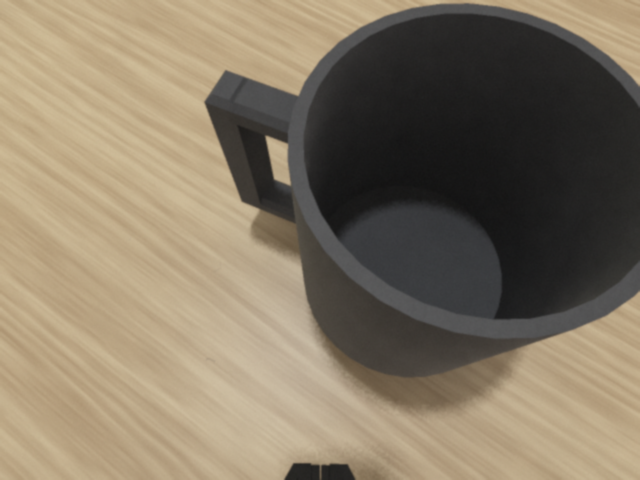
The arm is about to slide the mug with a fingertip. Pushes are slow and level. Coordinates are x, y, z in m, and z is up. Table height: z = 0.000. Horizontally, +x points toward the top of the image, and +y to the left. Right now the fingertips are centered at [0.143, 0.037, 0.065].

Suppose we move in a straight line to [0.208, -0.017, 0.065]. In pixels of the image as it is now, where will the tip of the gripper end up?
[516, 209]

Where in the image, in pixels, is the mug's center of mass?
[408, 229]

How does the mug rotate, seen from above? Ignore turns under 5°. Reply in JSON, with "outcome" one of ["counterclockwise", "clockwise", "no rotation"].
{"outcome": "counterclockwise"}

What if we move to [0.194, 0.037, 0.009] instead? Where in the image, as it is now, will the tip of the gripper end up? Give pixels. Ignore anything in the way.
[320, 305]

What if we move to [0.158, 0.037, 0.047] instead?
[320, 403]

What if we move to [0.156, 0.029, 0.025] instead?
[344, 411]

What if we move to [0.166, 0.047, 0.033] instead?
[288, 378]

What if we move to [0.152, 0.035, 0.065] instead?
[330, 431]
